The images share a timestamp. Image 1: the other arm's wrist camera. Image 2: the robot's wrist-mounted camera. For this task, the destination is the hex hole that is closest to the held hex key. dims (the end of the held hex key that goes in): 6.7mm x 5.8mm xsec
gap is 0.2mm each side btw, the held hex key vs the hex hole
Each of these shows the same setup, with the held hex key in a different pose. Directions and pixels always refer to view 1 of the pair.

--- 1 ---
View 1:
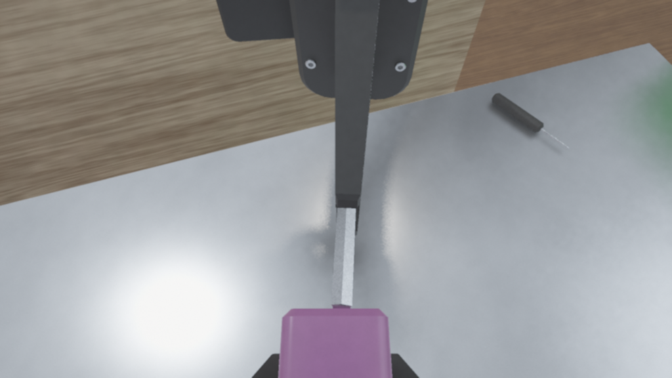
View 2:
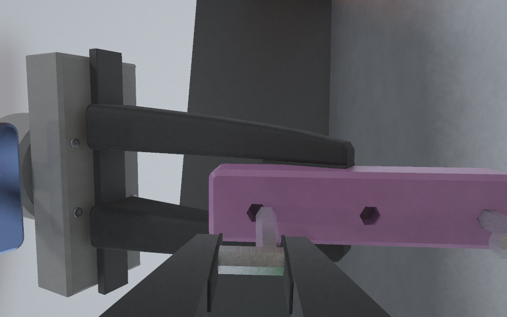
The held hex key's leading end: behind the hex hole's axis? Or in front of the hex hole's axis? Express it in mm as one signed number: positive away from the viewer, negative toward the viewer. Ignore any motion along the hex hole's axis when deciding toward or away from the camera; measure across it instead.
3.1
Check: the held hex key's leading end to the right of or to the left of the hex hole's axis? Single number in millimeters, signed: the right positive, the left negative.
-0.1
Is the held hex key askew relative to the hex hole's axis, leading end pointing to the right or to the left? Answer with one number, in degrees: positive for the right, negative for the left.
-4
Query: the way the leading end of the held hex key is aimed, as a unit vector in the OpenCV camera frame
[-0.06, 0.87, -0.49]

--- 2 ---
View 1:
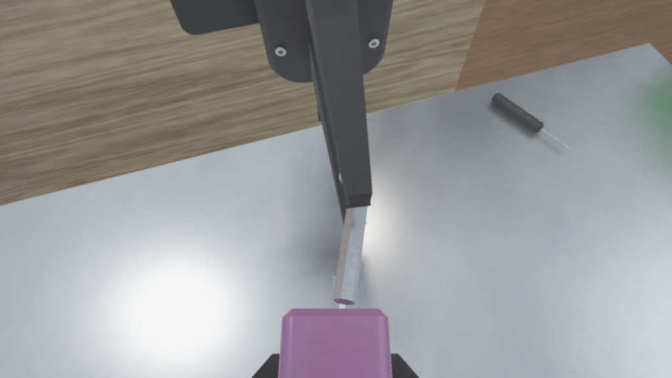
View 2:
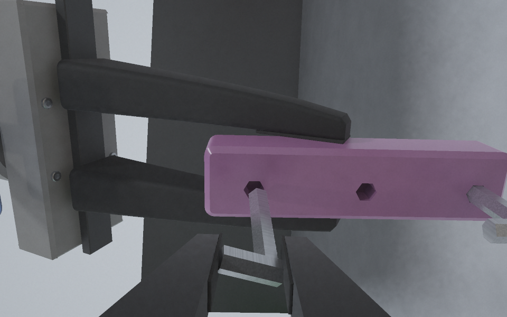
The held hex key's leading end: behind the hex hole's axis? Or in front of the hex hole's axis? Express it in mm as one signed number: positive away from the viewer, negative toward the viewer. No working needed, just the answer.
1.2
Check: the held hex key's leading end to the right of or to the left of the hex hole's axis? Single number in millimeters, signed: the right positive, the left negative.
0.6
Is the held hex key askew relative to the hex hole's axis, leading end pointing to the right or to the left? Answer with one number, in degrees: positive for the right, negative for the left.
-9
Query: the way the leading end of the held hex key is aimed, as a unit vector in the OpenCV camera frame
[-0.15, 0.87, -0.46]

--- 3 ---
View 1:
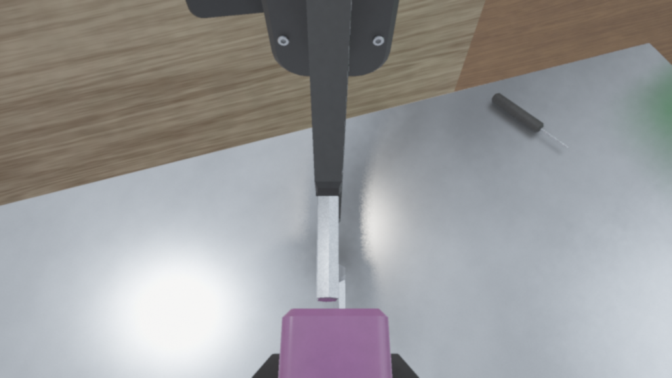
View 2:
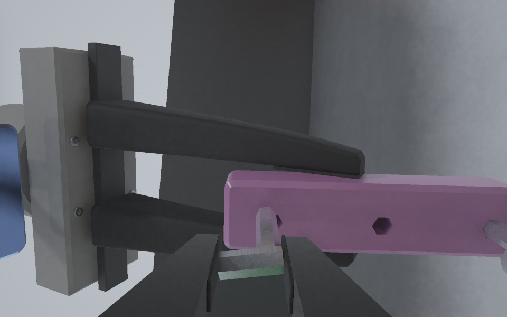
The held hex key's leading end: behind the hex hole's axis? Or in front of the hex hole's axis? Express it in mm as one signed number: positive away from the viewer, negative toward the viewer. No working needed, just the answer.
-2.5
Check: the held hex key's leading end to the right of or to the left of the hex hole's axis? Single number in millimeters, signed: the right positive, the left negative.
-4.0
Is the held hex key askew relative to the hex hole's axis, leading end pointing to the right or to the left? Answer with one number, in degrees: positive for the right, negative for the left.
0
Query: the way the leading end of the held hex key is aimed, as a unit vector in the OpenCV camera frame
[0.00, 0.90, -0.43]

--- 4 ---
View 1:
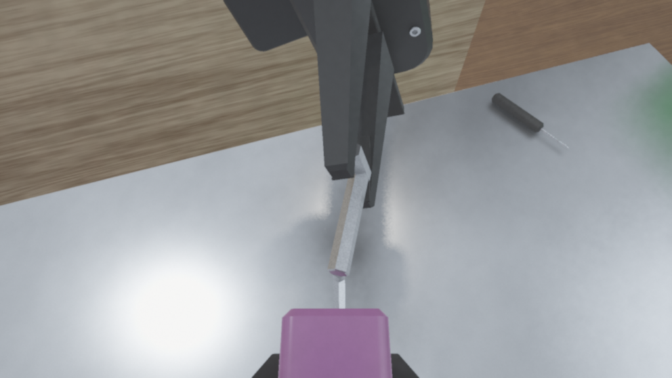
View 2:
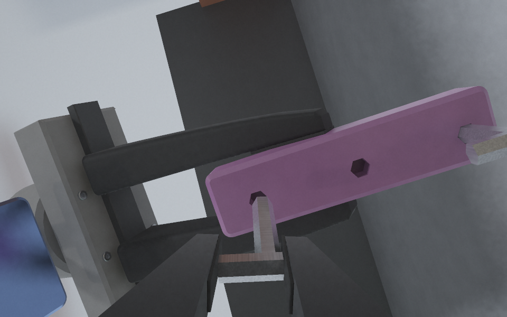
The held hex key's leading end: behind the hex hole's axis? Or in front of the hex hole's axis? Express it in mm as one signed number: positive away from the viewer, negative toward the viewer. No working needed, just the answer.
2.2
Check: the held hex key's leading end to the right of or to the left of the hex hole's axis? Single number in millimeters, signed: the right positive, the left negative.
-1.0
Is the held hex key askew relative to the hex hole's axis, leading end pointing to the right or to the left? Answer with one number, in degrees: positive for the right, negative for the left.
-12
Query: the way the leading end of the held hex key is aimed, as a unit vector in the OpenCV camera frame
[-0.21, 0.87, -0.44]

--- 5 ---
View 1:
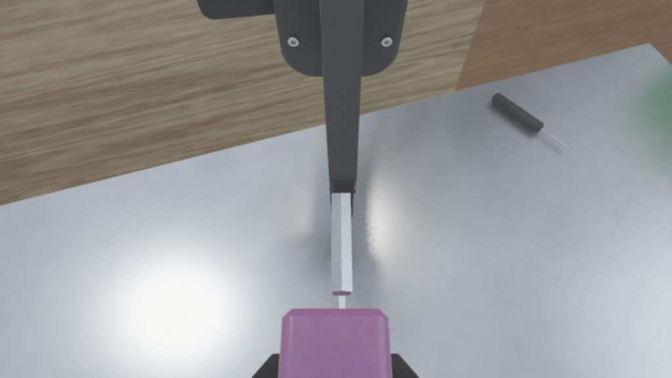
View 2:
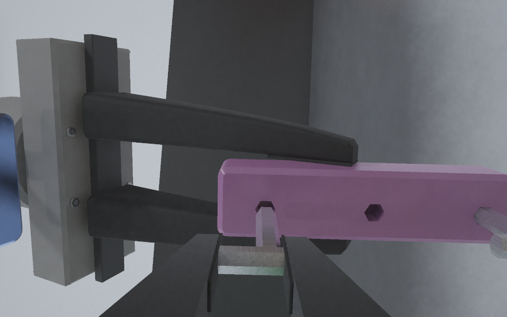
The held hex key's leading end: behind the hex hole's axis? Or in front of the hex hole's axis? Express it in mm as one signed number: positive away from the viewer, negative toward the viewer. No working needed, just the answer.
0.0
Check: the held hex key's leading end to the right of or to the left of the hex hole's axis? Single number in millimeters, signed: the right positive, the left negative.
0.0
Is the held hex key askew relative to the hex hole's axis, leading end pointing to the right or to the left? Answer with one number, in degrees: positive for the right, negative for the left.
0
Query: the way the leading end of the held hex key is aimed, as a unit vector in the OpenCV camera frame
[0.00, 0.90, -0.43]

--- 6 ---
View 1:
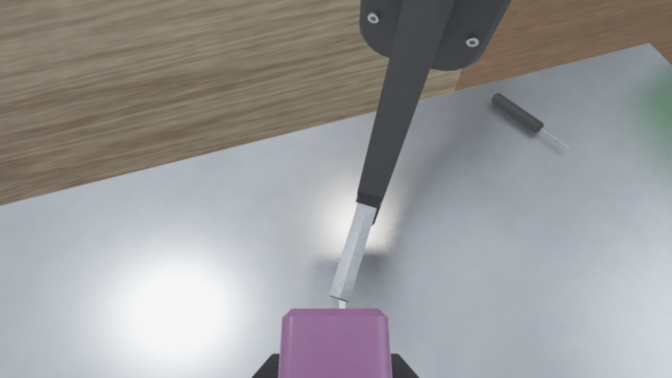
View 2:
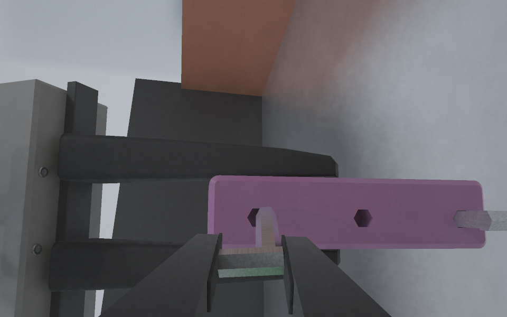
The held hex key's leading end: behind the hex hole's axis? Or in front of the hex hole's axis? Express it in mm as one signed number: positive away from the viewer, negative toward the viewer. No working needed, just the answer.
2.1
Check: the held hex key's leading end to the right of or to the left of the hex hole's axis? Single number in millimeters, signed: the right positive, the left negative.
-0.9
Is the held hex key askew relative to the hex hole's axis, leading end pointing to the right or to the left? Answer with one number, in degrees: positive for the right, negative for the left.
-18
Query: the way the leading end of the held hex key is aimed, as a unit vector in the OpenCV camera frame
[-0.30, 0.90, -0.30]
